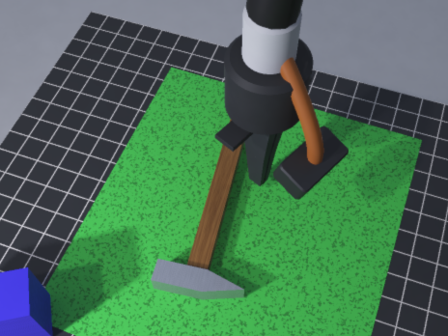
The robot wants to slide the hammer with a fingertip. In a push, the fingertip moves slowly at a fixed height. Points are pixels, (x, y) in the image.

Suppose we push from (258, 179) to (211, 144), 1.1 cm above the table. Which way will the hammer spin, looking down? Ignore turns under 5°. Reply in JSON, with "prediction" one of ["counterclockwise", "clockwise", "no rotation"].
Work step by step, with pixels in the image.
In the image, it goes mostly left.
The center of mass is at (195, 265).
The push's line passes above the center of mass.
Pushing left, above the center of mass, turns it counterclockwise.
Answer: {"prediction": "counterclockwise"}
